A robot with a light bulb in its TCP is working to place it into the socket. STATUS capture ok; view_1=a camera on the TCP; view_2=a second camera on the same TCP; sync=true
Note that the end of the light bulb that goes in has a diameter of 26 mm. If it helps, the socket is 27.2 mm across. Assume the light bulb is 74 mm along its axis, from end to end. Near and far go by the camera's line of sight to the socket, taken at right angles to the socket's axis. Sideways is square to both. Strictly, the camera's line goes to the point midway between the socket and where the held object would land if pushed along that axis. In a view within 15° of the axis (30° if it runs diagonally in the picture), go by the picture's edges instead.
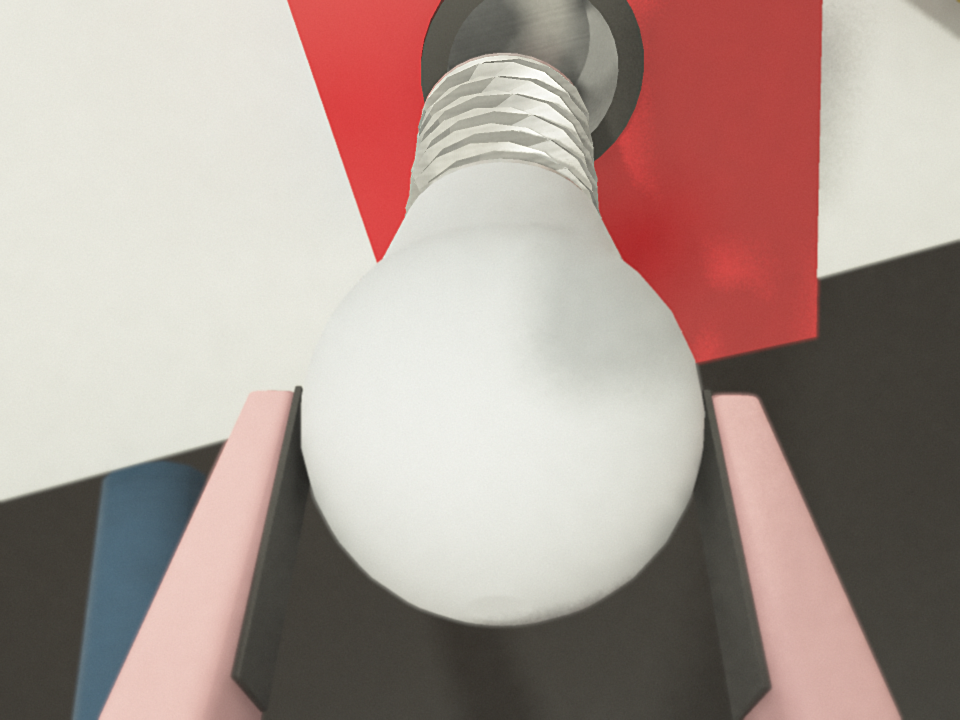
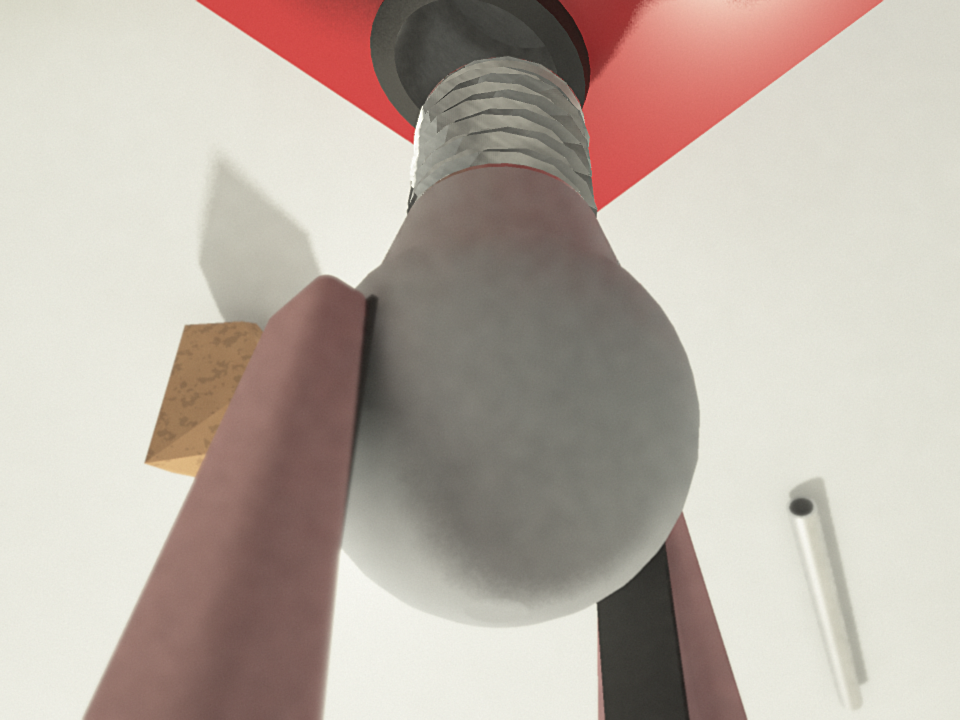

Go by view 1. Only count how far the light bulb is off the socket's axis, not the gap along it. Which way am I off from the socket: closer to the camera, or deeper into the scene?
Deeper into the scene.
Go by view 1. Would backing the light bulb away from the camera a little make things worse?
Yes
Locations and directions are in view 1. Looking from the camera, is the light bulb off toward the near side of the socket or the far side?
Far side
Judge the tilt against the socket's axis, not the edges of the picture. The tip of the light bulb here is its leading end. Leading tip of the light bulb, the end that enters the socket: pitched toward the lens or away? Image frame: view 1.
Toward the lens
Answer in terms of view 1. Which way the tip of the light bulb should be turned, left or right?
It should be turned to the left.
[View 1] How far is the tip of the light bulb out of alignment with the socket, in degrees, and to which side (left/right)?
10 degrees, right
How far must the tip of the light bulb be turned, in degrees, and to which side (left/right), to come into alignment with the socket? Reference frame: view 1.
10 degrees, left
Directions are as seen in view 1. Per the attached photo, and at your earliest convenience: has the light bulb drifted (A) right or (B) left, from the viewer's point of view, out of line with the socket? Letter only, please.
B
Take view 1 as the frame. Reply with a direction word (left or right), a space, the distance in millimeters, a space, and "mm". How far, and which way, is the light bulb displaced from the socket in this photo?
left 6.8 mm
